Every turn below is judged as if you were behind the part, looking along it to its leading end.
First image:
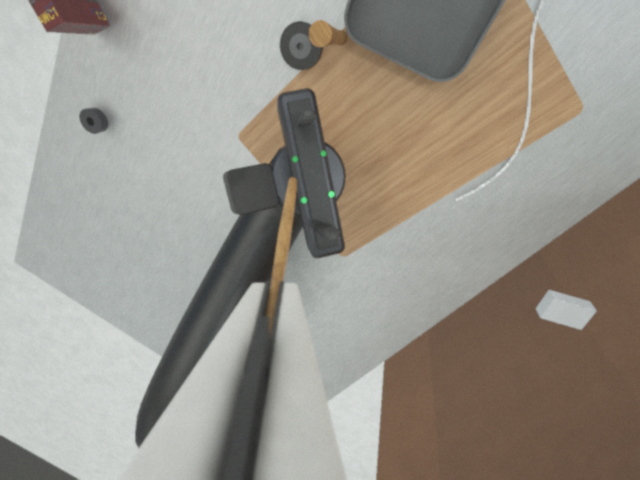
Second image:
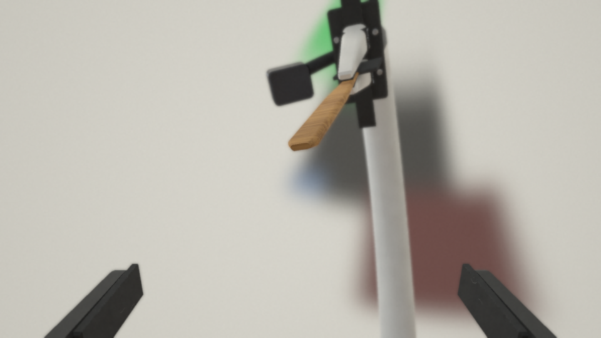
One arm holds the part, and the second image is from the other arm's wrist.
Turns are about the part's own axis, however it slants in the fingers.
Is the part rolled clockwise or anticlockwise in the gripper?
Clockwise
